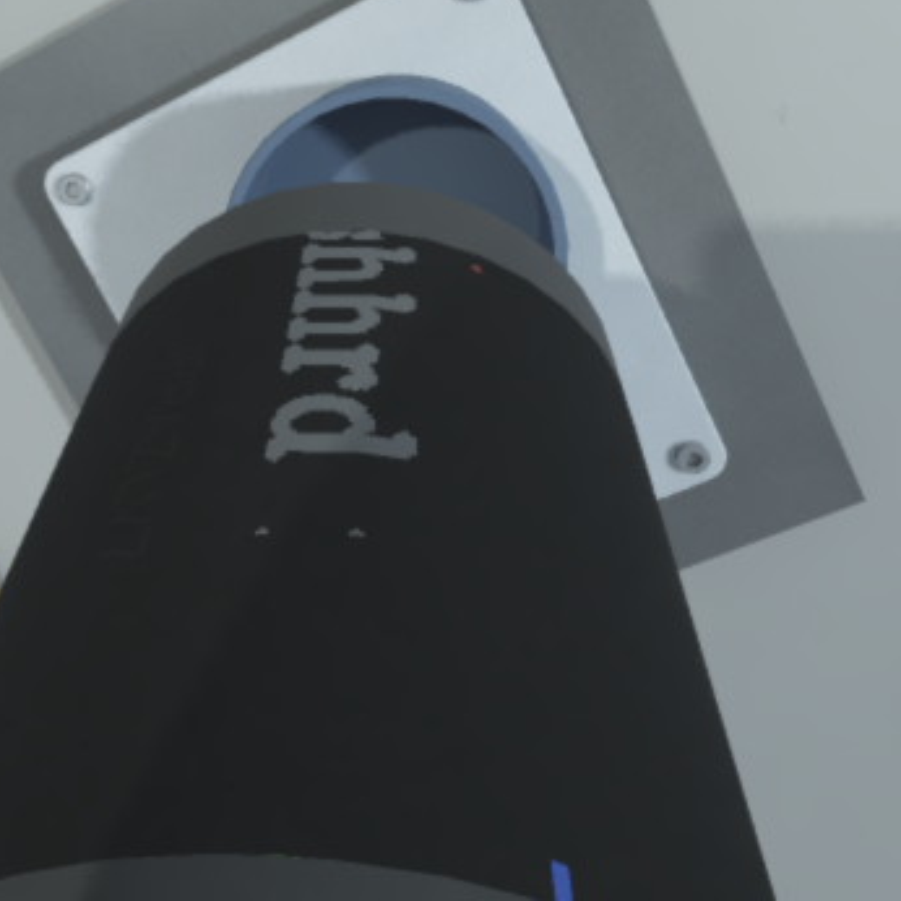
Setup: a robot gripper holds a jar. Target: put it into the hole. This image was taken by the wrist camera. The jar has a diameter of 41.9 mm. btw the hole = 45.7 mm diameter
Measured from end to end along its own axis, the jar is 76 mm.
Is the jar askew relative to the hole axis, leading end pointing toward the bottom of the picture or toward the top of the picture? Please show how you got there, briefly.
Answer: Leading end at [360, 395]
30 mm back along its center line: [339, 700]
If it were straight, that would be at [322, 581]
The difference has a component of 130.4 px toward the bottom of the picture
At about 15.2 px/mm, that's 130.4 / 15.2 = 8.6 mm
Its rear end leans asin(8.6 / 30) = 17° that way, so its leading end points toward the top of the picture
Answer: Up

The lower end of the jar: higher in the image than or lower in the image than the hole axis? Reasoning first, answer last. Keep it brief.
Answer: Leading end at [360, 395], hole at [391, 259]
Gap along the axis ≈ 60.6 mm
Pushed straight in, it lands at [390, 245]
Its miss has a component of 13.9 px toward the top of the picture
Scale that way ≈ 6.86 px/mm
Offset = 13.9 / 6.86 = 2.0 mm
Answer: Higher

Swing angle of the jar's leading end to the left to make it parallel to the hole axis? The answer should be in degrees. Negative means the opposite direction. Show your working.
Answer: Leading end at [360, 395]
30 mm back along its center line: [339, 700]
If it were straight, that would be at [322, 581]
The difference has a component of 14.9 px to the right
At about 17.14 px/mm, that's 14.9 / 17.14 = 0.9 mm
Its rear end leans asin(0.9 / 30) = 2° that way, so its leading end points to the left
Answer: -2
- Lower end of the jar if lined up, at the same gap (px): [361, 417]
